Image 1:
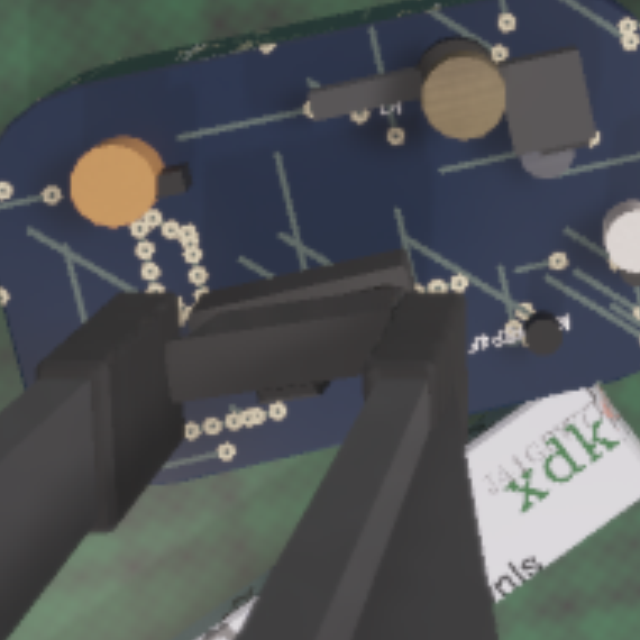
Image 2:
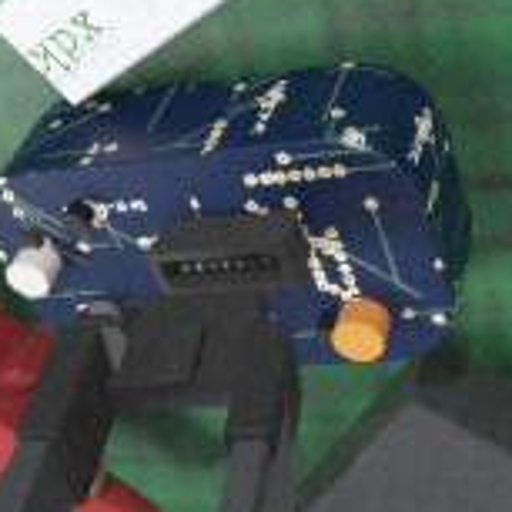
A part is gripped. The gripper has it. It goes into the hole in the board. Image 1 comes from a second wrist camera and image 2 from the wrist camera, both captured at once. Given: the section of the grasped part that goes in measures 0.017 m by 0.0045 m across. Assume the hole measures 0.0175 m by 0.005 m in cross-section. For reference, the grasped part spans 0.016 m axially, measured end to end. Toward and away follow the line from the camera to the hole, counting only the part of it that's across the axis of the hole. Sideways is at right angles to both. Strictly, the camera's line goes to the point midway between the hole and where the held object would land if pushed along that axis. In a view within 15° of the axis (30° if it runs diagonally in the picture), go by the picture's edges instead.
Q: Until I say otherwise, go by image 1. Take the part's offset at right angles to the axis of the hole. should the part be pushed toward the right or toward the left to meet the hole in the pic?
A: toward the left

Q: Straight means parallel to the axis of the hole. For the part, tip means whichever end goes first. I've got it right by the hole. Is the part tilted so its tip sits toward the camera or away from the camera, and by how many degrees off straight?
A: Tip away from the camera, 4.3°

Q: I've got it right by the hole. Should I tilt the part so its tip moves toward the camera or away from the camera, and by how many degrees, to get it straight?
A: Tip toward the camera, 4.3°

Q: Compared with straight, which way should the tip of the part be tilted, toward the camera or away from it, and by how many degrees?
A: Toward the camera, 4.3°

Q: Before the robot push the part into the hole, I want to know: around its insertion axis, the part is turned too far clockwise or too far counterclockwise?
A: Too far clockwise

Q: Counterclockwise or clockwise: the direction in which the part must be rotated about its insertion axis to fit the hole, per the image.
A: counterclockwise

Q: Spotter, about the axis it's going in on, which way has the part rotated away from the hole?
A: Clockwise

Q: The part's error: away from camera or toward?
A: Toward the camera.

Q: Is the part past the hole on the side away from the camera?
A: No

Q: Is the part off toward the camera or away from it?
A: toward

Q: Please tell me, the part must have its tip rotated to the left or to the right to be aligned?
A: To the left.

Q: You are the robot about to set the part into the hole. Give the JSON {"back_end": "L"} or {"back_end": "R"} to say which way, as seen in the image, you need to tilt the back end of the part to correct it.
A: {"back_end": "R"}

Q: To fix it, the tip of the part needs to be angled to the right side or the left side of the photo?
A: It needs to be angled to the left side.

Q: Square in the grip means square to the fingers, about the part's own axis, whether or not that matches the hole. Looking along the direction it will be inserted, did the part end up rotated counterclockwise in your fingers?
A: Yes

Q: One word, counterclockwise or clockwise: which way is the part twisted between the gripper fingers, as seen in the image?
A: counterclockwise

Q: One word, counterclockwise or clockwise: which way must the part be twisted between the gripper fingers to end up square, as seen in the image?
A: clockwise
